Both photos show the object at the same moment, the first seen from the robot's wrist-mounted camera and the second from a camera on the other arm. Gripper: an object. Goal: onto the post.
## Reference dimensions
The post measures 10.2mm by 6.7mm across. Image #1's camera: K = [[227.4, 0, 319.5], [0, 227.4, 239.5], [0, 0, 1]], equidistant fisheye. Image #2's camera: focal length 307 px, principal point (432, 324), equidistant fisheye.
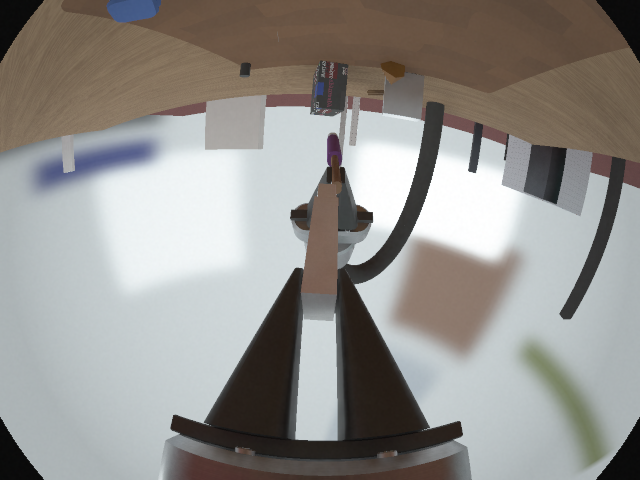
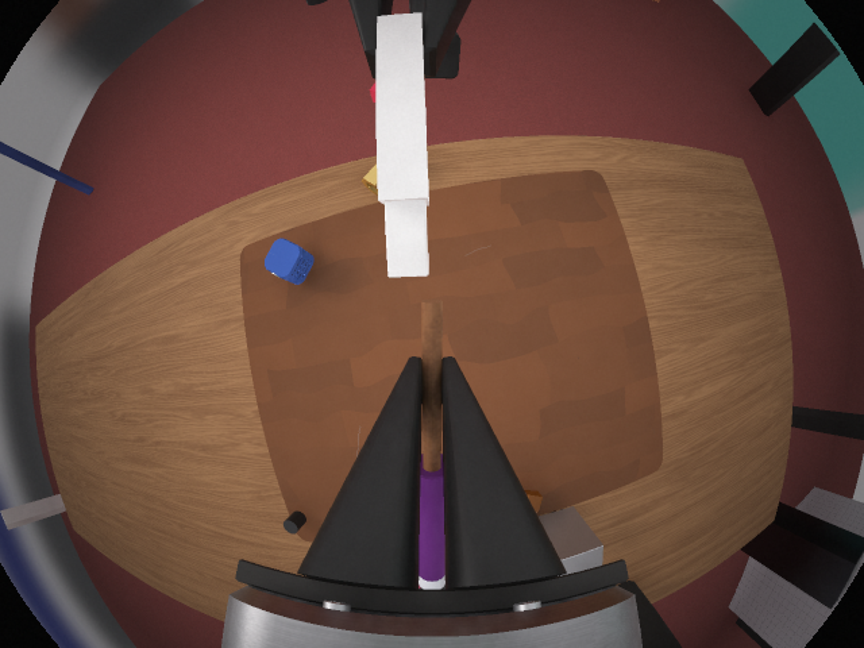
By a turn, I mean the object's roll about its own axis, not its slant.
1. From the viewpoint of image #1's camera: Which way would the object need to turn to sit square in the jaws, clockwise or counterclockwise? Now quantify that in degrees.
0°
